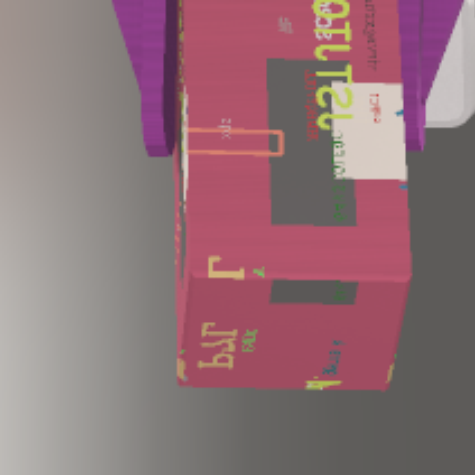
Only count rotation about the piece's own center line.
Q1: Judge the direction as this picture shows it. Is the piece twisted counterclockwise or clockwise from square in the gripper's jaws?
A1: clockwise

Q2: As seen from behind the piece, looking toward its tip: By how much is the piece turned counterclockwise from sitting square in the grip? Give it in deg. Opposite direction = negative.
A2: 11.1
